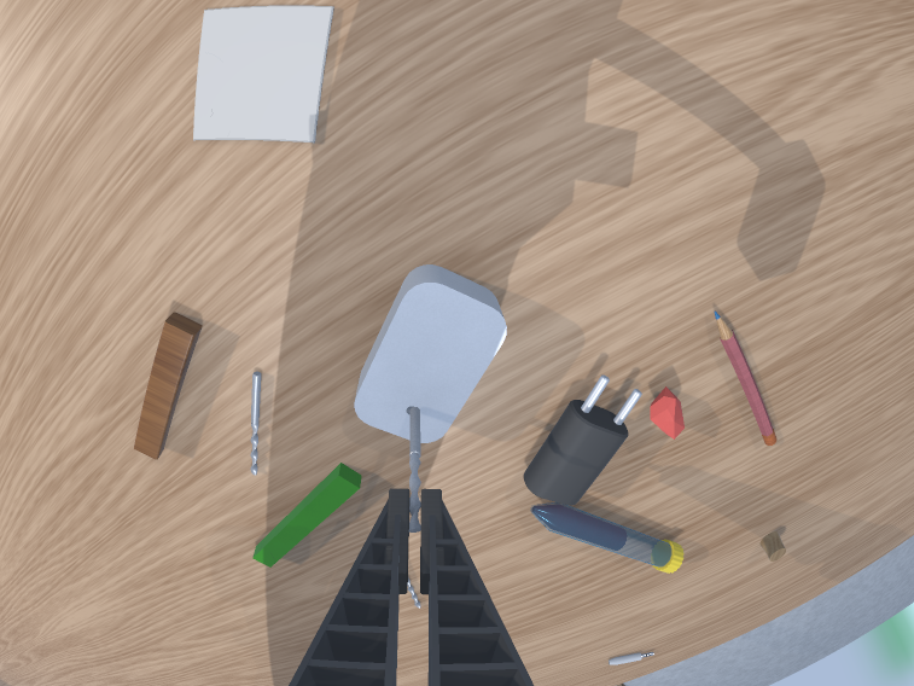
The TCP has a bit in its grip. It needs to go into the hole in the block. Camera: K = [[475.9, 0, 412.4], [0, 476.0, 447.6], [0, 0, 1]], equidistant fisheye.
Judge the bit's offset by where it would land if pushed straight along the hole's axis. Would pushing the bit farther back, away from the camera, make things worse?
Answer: No
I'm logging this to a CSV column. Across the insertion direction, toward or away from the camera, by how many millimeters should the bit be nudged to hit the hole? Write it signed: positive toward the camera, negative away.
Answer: -1.6
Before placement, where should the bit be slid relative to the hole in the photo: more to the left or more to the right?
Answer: It should be slid more to the left.
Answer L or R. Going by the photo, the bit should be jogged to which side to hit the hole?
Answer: L
